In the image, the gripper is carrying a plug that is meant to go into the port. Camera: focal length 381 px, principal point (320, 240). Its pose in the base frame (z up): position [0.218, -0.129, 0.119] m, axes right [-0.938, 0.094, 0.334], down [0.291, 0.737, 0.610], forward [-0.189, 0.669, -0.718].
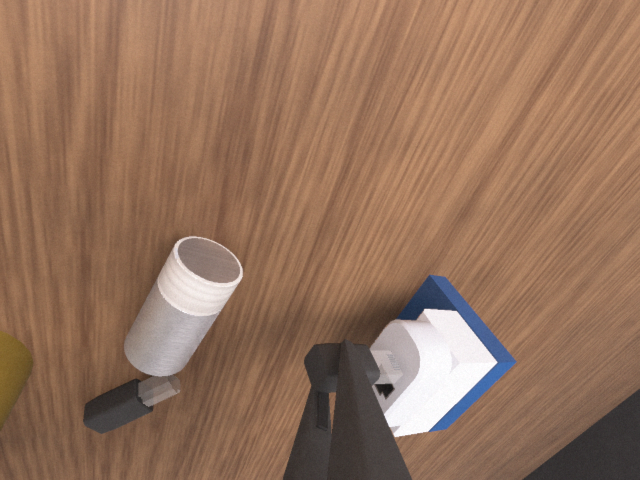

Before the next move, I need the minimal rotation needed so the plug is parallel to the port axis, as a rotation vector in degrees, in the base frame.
[0, 0, 2]
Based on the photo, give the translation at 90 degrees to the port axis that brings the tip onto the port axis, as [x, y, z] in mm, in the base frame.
[5.7, 9.1, -0.1]
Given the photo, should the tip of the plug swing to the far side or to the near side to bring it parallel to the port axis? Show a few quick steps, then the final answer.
If it were straight, the plug would be seen about 47° from end-on
It's seen about 46° from end-on
Its rear end leans 47 - 46 = 1° to the near side, so its tip points to the far side
So: Near side
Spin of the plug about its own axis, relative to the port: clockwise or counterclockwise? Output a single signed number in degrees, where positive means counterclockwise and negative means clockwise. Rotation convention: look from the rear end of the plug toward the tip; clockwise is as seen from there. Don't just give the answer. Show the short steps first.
Across its tip, its midline runs from (387, 355) to (399, 378)
Matched to the port, that would run from (386, 355) to (399, 378)
So it's rolled about 2° clockwise
So: -2
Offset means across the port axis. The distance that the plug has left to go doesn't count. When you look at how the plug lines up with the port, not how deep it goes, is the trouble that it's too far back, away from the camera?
No
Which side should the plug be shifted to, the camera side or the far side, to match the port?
The far side, 9.0 mm.
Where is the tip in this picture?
(393, 366)
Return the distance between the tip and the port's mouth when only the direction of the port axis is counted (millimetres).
1.7
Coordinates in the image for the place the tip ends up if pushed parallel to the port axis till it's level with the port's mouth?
(395, 366)
